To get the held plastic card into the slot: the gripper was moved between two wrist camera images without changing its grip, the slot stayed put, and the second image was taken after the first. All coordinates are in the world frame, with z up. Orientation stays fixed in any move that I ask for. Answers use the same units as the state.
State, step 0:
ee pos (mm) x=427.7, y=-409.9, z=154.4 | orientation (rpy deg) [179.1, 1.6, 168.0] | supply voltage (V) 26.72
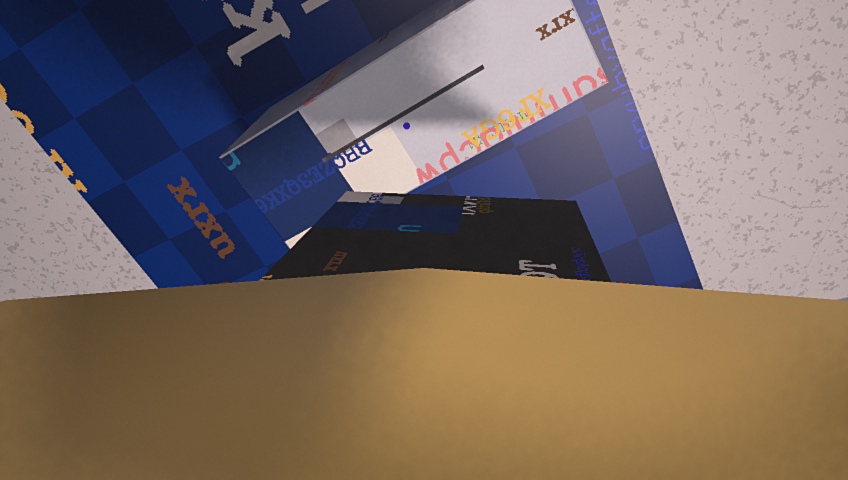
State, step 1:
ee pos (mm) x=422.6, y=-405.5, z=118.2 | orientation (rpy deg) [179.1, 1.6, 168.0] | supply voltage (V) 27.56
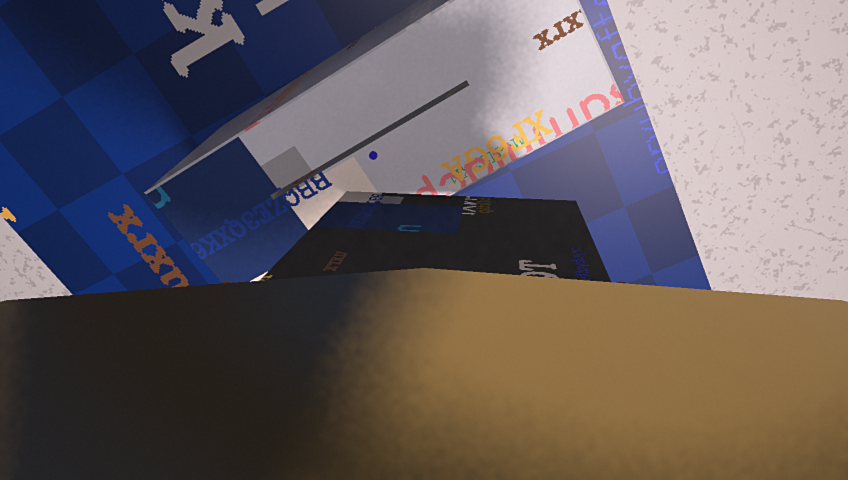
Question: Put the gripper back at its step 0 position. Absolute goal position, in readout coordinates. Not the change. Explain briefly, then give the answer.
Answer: Now at x=422.6, y=-405.5, z=118.2
Move by x=5.1, y=-4.4, z=36.2
x: 422.6 + 5.1 = 427.7
y: -405.5 - 4.4 = -409.9
z: 118.2 + 36.2 = 154.4
Answer: x=427.7, y=-409.9, z=154.4
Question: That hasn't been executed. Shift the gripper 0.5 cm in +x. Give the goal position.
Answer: x=427.6, y=-405.5, z=118.2
